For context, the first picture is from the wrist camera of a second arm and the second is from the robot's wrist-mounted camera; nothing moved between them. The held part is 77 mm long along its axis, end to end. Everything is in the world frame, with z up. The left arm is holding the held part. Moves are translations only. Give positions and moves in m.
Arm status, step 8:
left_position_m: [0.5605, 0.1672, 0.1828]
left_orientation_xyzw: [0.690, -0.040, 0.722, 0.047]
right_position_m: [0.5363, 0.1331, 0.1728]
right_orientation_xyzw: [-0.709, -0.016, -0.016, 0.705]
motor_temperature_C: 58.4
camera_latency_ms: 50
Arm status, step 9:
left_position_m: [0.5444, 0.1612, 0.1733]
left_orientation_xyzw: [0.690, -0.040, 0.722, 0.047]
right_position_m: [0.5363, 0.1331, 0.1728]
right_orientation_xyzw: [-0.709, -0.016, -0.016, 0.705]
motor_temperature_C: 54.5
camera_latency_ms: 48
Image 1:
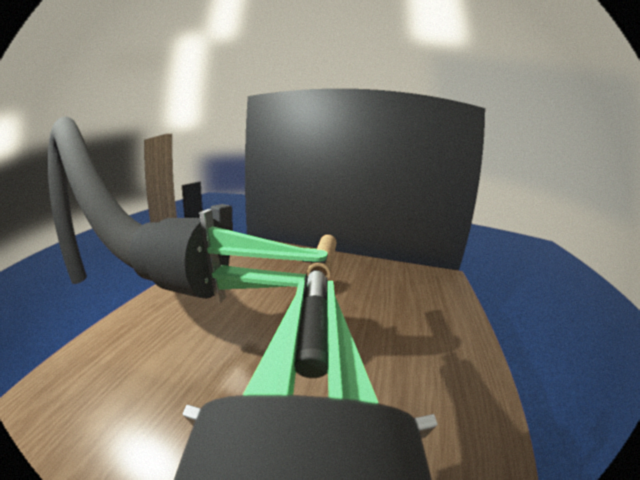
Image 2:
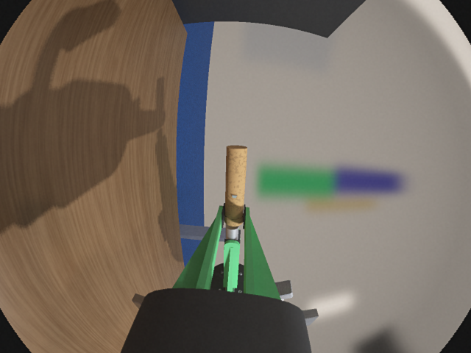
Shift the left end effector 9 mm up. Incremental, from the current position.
[0.0000, 0.0000, 0.0090]

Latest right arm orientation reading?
[-0.709, -0.016, -0.016, 0.705]

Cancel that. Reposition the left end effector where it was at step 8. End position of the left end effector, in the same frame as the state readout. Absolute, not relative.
[0.5605, 0.1672, 0.1828]
